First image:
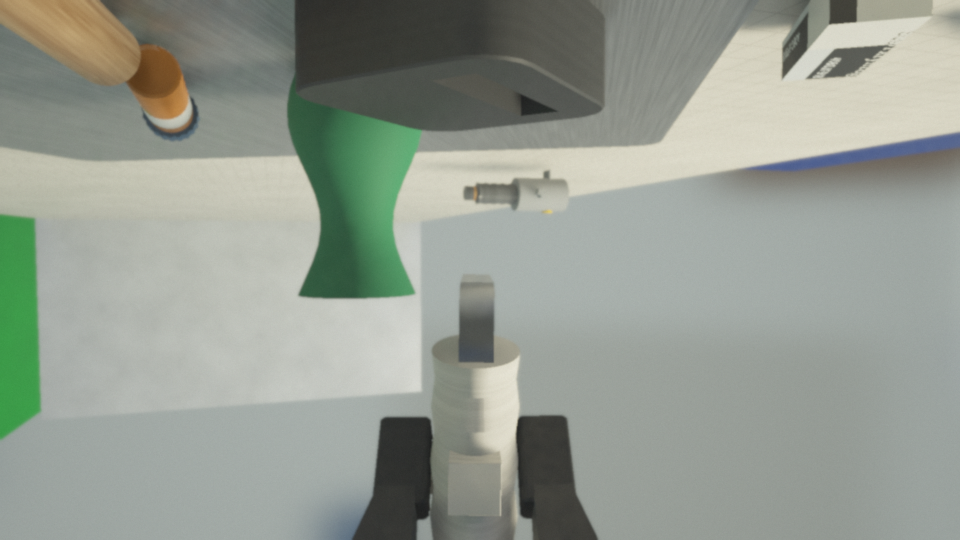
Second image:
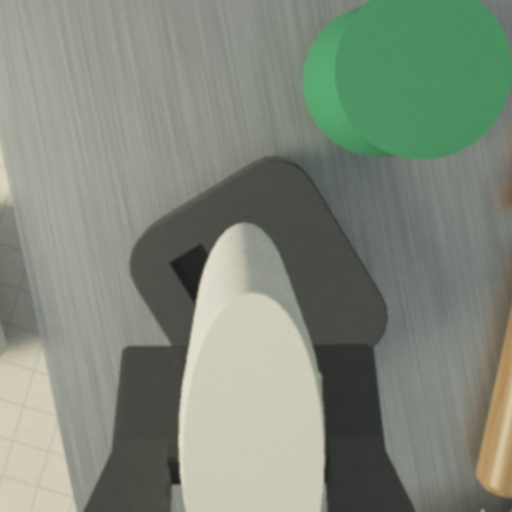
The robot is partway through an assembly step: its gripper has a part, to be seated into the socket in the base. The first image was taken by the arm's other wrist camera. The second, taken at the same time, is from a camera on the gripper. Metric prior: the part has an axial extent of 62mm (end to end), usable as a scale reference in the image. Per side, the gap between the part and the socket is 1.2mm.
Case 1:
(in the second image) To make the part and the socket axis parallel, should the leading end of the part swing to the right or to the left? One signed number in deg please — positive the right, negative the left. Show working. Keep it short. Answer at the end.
Leading end at [243, 323]
50 mm back along its center line: [250, 421]
If it were straight, that would be at [244, 422]
The difference has a component of 6.3 px to the right
At about 7.99 px/mm, that's 6.3 / 7.99 = 0.8 mm
Its back end leans asin(0.8 / 50) = 1° that way, so its leading end points to the left
=> 1
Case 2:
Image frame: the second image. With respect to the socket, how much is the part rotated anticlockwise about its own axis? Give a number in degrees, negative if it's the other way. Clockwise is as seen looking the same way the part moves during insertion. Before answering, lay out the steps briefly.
Across its leading end, its midline runs from [228, 323] to [259, 322]
Matched to the socket, that would run from [230, 331] to [257, 314]
So it's rolled about 31° clockwise
=> -31
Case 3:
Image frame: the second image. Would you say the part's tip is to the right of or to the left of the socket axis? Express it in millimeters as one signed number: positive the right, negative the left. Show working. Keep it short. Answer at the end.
Leading end at [243, 323], socket at [223, 314]
Gap along the axis ≈ 33.2 mm
Pushed straight in, it lands at [243, 286]
Its miss has a component of 20.5 px to the right
Scale that way ≈ 4.48 px/mm
Offset = 20.5 / 4.48 = 4.6 mm
=> 4.6
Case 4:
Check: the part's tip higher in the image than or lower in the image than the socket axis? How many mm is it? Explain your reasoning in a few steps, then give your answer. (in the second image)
Leading end at [243, 323], socket at [223, 314]
Gap along the axis ≈ 33.2 mm
Pushed straight in, it lands at [243, 286]
Its miss has a component of 28.7 px toward the top of the picture
Scale that way ≈ 4.43 px/mm
Offset = 28.7 / 4.43 = 6.5 mm
=> 6.5 mm higher
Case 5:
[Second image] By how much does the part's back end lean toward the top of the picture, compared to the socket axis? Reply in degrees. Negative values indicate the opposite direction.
0
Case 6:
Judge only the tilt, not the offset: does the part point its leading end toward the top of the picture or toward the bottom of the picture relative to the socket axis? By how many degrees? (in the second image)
0°
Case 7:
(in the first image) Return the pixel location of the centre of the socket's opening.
[501, 97]
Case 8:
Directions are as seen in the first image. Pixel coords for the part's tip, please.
[476, 277]
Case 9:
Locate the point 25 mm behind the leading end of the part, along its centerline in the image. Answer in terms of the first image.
[474, 404]
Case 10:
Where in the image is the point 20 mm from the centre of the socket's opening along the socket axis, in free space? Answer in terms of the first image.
[501, 207]
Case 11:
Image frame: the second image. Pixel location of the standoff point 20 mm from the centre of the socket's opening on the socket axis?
[220, 338]
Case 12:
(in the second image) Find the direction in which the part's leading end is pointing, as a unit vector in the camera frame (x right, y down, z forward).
[-0.03, -0.04, 1.00]
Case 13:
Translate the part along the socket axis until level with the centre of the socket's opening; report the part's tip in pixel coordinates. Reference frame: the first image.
[476, 105]
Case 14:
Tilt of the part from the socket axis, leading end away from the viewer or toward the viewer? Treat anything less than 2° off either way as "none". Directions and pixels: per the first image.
none
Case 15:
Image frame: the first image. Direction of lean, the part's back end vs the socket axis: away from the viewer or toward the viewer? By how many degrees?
0°
